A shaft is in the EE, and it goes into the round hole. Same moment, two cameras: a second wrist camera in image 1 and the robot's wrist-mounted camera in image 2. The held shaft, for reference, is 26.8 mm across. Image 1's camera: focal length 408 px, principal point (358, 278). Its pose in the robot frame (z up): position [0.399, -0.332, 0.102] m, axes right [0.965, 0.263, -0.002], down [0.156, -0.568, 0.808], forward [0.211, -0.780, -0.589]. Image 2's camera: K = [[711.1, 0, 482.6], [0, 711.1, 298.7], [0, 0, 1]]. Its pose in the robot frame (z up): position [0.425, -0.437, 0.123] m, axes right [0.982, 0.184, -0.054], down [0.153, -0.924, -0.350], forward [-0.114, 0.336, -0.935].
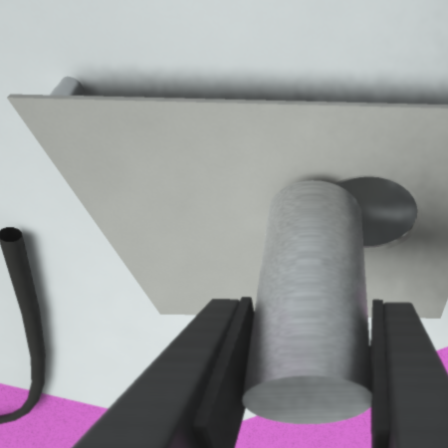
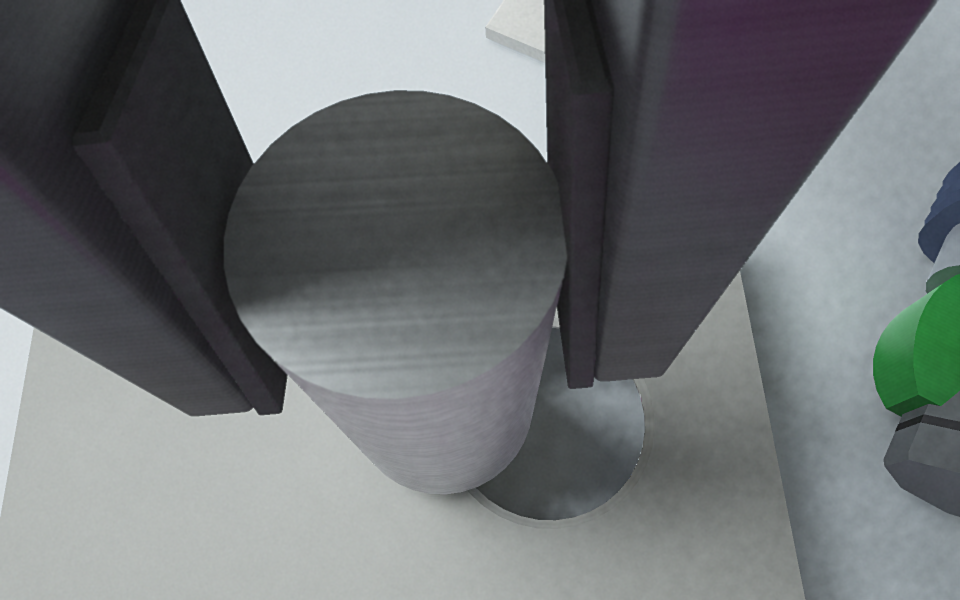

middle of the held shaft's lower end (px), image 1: (315, 217)
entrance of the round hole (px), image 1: (367, 217)
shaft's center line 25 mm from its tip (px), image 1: (313, 287)
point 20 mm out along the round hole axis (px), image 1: (368, 270)
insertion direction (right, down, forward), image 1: [0.00, -0.81, 0.59]
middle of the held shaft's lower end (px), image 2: (442, 402)
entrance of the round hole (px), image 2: (546, 417)
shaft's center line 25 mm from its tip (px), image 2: (428, 349)
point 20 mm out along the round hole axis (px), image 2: (551, 386)
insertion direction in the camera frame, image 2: [0.05, 0.35, 0.94]
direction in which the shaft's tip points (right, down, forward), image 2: [0.01, 0.38, 0.93]
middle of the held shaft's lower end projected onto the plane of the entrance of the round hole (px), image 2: (445, 406)
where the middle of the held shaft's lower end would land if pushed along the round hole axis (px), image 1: (316, 209)
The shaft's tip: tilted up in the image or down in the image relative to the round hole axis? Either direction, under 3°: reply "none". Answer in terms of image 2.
none
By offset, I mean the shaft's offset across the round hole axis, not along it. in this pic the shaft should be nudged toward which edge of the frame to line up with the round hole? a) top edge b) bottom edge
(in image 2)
b
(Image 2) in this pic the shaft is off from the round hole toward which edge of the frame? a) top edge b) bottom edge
a
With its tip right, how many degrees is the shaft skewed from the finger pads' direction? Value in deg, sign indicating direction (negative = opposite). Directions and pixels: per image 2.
-3
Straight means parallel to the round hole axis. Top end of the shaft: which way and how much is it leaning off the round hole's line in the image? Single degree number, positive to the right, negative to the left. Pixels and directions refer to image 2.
2°
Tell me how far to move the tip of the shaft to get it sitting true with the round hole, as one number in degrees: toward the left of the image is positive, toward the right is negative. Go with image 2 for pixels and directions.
-2°
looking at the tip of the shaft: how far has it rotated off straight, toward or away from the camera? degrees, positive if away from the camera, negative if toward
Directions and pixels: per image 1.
+2°
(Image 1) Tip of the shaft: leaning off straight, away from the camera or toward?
Away
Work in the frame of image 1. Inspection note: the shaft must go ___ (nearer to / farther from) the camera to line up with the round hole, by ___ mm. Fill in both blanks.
Farther from, 2.3 mm
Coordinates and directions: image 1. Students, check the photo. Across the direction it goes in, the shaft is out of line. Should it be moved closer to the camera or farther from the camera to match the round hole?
Farther
